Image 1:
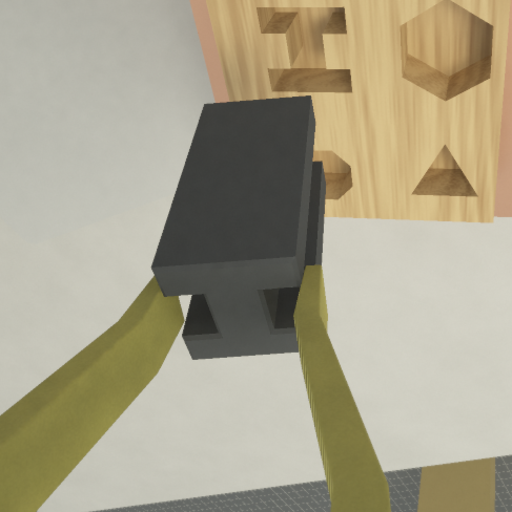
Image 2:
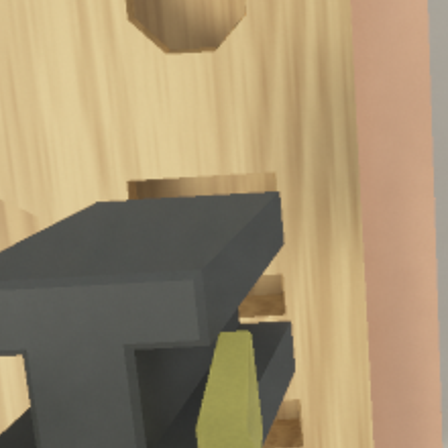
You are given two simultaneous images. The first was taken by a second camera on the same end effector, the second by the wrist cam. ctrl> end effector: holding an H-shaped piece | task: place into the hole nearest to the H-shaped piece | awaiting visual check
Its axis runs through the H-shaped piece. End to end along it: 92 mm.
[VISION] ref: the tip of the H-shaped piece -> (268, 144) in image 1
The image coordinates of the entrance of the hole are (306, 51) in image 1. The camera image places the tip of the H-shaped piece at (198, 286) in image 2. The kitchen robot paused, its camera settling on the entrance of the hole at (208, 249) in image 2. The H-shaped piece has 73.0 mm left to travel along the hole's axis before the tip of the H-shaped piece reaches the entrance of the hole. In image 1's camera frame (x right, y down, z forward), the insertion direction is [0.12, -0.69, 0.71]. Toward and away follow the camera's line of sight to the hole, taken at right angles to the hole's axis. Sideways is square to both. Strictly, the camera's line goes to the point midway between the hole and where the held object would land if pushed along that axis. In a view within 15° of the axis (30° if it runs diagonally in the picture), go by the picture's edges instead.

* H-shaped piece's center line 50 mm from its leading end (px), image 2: (147, 341)
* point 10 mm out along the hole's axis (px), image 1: (301, 60)
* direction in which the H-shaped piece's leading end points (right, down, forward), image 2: [0.04, -0.29, 0.96]
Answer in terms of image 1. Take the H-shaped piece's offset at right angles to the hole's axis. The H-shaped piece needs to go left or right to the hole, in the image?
Left
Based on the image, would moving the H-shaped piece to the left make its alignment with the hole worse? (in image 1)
No
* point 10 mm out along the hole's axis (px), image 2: (207, 256)
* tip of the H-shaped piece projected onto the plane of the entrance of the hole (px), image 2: (205, 227)
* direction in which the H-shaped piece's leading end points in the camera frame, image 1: [-0.04, -0.71, 0.70]
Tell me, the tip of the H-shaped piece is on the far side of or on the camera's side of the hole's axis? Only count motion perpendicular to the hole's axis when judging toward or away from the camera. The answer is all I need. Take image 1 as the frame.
far side
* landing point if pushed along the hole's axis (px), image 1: (308, 64)
